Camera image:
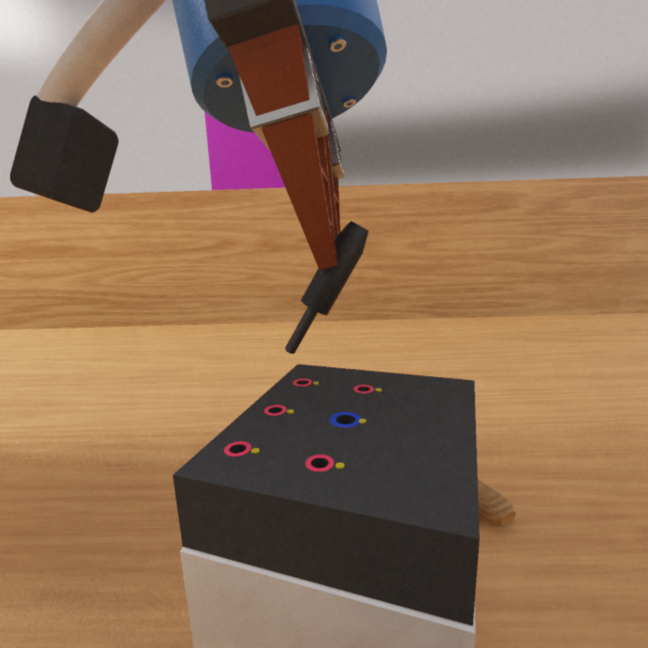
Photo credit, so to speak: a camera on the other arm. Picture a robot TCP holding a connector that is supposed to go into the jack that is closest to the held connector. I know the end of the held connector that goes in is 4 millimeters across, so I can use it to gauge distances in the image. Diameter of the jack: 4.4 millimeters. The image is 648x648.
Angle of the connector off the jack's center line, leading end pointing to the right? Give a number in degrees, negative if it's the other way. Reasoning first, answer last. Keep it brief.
Leading end at (289, 351)
30 mm back along its center line: (331, 276)
If it were straight, that would be at (284, 265)
The difference has a component of 46.6 px to the right
At about 3.02 px/mm, that's 46.6 / 3.02 = 15.4 mm
Its back end leans asin(15.4 / 30) = 31° that way, so its leading end points to the left
Answer: -31

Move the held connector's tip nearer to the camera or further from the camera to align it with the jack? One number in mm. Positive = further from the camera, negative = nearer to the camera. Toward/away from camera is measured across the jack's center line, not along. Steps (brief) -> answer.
Leading end at (289, 351), jack at (302, 382)
Gap along the axis ≈ 11.3 mm
Pushed straight in, it lands at (290, 382)
Its miss has a component of 1.0 px further from the camera
Scale that way ≈ 1.1 px/mm
Offset = 1.0 / 1.1 = 0.9 mm
Answer: -0.9

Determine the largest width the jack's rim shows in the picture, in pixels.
13

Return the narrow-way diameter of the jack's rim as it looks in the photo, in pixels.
5

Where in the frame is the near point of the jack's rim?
(302, 384)

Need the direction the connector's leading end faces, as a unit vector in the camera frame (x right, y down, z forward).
[-0.49, 0.85, 0.20]
